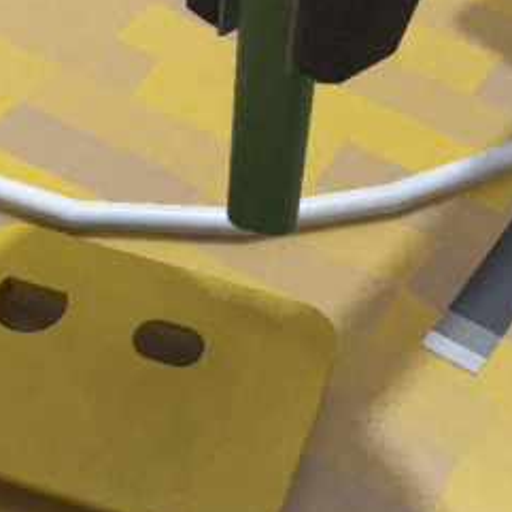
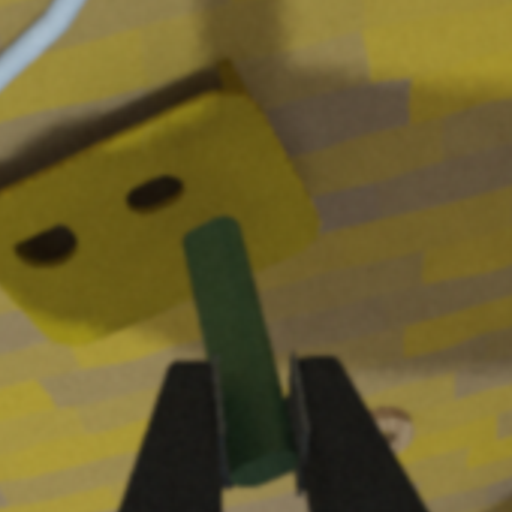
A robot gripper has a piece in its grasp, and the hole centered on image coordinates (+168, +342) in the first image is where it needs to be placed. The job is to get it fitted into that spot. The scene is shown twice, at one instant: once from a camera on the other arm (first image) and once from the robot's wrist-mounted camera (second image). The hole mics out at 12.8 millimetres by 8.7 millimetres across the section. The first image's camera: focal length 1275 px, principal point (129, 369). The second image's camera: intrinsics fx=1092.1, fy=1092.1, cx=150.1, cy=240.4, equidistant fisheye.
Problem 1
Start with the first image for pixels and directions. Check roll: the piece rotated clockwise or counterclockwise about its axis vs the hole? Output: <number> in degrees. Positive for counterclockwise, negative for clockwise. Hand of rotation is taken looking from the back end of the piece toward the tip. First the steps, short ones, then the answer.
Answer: Across its tip, its midline runs from (227, 208) to (296, 223)
Matched to the hole, that would run from (228, 206) to (296, 225)
So it's rolled about 4° counterclockwise
Answer: 4
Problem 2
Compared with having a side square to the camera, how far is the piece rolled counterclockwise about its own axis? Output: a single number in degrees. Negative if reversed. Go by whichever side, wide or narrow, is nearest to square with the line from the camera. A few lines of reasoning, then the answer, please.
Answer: Across its tip, its midline runs from (227, 208) to (296, 223)
Square to the camera, that would run from (226, 213) to (297, 218)
So it's rolled about 9° clockwise
Answer: -9
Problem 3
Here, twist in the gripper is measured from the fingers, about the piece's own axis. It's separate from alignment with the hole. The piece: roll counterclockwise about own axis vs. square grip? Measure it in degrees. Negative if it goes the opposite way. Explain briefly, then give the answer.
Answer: Across its tip, its midline runs from (227, 208) to (296, 223)
Square in the fingers, that would run from (236, 197) to (288, 235)
So it's rolled about 30° counterclockwise
Answer: 30
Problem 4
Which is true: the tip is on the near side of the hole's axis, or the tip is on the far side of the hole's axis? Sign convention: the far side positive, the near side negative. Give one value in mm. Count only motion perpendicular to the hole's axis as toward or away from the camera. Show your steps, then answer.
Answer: The first image: tip at (261, 216), hole at (168, 342)
The second image: tip at (211, 235), hole at (155, 195)
Let g be the gap along the axis, d the offset away from the first image's camera, and s the offset to the right in the first image
s ≈ 14.2 mm
In the first image it looks 19.7 mm out along the axis: 0.58 g + 0.81 d - 0.04 s = 19.7
In the second image it looks 9.0 mm out along the axis: 0.67 g - 0.61 d - 0.43 s = 9.0
Solving: g = 27.4 mm, d = 5.4 mm
Answer: 5.4
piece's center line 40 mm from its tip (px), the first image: (281, 10)
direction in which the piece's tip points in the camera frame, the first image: [0.02, 0.57, 0.82]
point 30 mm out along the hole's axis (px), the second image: (175, 300)
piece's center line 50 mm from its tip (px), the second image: (264, 463)
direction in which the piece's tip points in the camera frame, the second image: [-0.12, -0.69, 0.72]
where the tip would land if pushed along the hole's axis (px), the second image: (188, 141)
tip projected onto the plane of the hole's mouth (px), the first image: (251, 322)
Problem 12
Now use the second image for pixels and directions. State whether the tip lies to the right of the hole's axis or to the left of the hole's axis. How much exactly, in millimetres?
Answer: right, 9.0 mm
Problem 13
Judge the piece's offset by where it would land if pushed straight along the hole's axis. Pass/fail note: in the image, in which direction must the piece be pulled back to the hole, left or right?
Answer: Left
